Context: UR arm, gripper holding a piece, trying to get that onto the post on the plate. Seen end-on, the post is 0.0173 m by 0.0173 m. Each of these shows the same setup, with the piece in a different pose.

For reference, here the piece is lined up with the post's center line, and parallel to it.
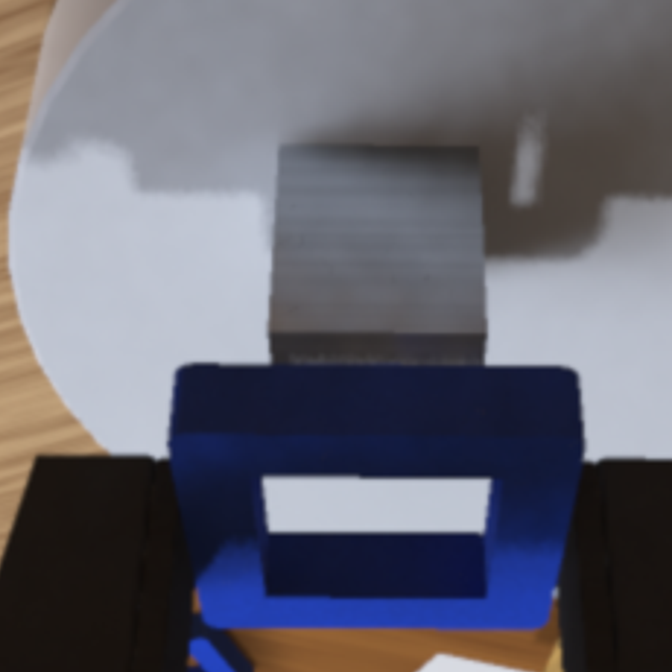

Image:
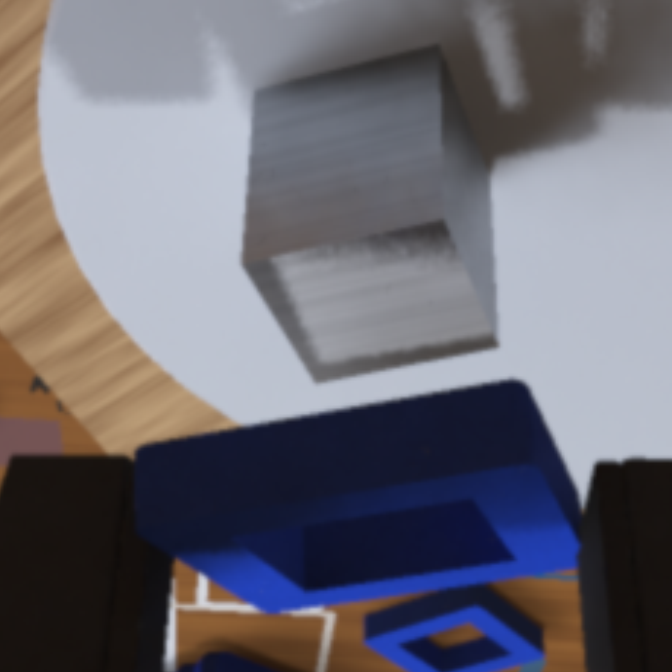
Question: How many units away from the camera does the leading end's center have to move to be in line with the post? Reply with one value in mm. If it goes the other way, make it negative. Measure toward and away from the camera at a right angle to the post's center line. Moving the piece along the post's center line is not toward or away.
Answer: -1.9
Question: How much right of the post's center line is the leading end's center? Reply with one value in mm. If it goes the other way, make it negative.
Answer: 0.1
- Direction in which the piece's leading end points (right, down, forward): [-0.09, -0.94, 0.34]

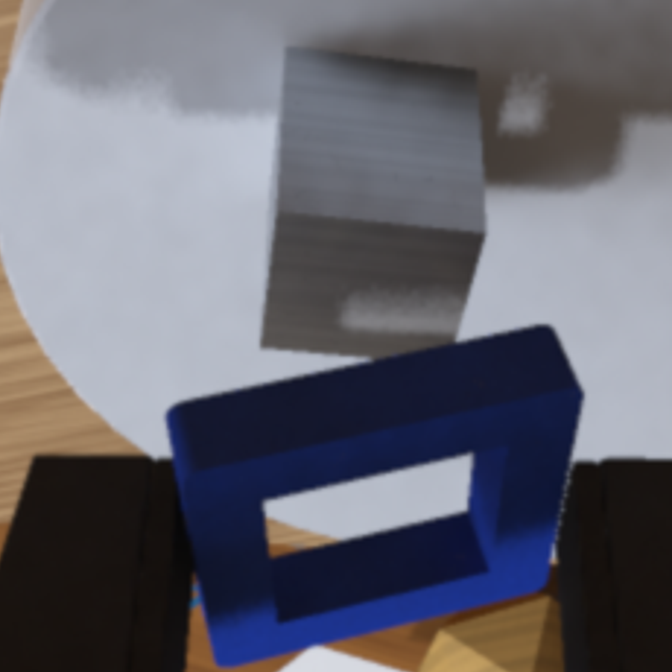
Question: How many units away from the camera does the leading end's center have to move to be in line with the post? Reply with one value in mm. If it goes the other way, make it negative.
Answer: -2.6
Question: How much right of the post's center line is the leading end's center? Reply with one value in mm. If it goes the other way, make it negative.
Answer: -0.2
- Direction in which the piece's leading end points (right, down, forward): [-0.28, -0.79, 0.54]

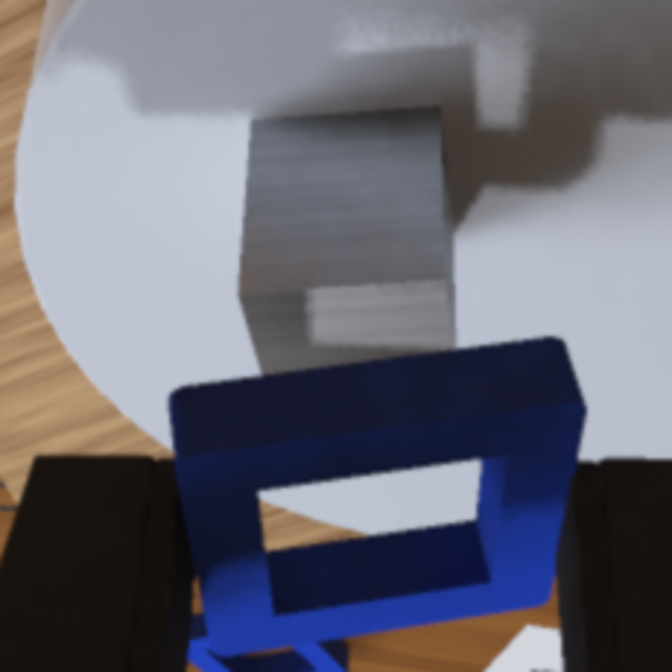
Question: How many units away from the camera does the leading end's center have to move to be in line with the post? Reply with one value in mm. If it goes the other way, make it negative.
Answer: 2.6
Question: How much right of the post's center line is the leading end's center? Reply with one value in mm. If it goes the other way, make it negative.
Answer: 1.5
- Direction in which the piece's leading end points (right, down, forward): [-0.19, -0.80, 0.56]

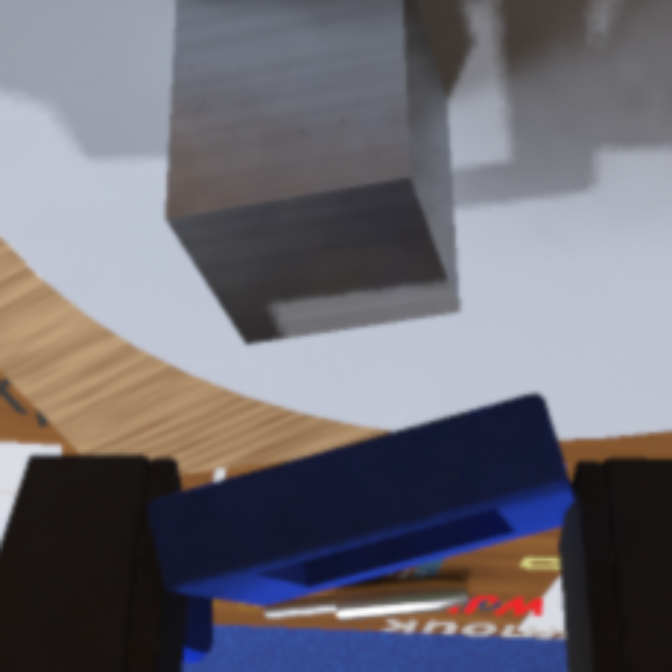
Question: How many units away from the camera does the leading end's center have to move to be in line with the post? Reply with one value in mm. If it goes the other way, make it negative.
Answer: -15.8
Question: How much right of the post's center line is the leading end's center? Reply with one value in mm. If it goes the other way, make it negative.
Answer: 3.8
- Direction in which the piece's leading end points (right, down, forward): [-0.24, -0.95, 0.18]

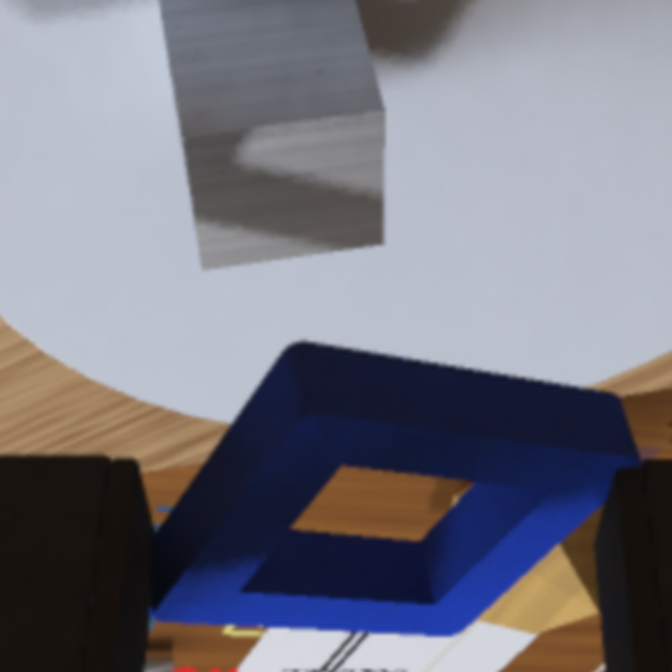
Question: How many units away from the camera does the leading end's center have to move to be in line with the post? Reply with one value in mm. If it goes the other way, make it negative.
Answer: -2.6
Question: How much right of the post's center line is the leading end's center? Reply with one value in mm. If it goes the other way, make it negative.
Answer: 2.1
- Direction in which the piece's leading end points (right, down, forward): [-0.20, -0.83, 0.52]
